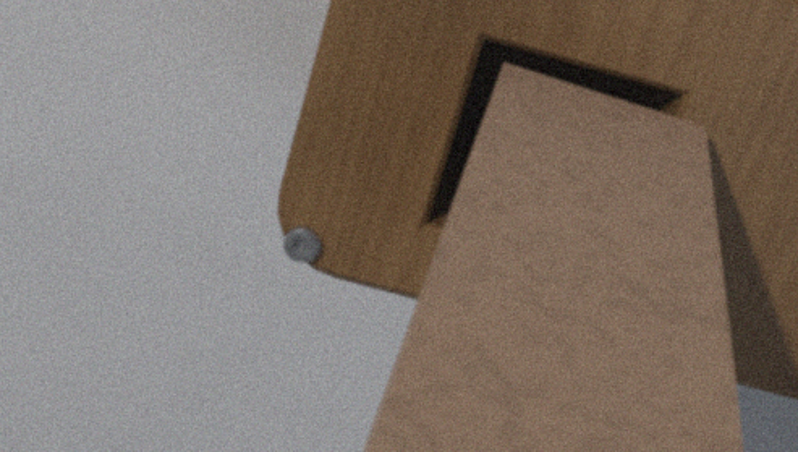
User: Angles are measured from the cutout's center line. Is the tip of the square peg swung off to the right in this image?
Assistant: Yes.
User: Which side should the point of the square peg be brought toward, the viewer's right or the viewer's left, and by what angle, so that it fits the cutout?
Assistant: The viewer's left, 6.5°
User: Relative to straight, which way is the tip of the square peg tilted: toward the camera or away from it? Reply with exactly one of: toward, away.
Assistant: away
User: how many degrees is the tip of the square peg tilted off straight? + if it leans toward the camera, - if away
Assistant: -2.7°
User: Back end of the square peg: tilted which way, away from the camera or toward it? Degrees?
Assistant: Toward the camera, 2.7°
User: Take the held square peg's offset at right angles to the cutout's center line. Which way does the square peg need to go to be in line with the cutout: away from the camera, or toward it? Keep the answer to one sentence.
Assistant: It needs to go toward the camera.
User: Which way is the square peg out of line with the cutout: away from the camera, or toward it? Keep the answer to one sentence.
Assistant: It is out of line away from the camera.
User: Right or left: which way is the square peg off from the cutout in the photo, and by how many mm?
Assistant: Right, 2.2 mm
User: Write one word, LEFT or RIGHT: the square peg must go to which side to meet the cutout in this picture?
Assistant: LEFT
